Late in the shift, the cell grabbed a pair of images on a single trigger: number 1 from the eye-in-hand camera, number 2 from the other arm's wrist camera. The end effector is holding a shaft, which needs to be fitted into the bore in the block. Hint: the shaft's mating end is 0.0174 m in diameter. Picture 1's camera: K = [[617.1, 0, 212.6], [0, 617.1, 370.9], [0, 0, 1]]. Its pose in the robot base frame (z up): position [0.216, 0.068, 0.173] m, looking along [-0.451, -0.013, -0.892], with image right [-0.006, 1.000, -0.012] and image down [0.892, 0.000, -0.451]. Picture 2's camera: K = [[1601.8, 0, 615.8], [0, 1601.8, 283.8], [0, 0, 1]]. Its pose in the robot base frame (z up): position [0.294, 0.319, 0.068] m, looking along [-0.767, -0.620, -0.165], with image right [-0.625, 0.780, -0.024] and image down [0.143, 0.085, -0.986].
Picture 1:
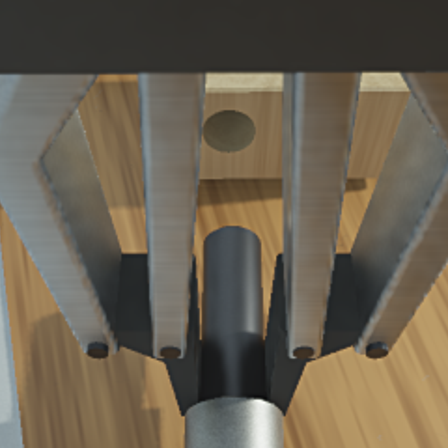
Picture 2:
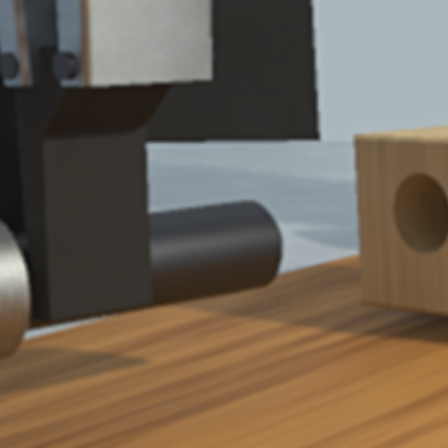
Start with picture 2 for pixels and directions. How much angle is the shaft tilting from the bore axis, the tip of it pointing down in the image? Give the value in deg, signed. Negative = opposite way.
0
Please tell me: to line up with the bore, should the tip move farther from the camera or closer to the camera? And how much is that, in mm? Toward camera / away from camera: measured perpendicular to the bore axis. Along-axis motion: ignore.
Farther, 0.5 mm
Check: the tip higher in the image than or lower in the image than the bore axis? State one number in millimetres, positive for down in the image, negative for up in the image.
1.0
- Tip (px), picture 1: (231, 240)
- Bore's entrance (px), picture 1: (228, 132)
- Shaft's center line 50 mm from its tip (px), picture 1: (233, 391)
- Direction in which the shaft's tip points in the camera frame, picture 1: [0.01, -0.89, 0.45]
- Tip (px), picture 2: (261, 243)
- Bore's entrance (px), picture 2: (422, 213)
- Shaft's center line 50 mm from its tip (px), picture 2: (28, 279)
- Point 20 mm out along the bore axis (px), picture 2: (352, 224)
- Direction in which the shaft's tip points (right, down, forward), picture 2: [0.63, -0.14, 0.77]
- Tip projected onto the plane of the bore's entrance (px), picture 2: (424, 217)
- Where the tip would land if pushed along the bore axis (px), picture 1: (230, 134)
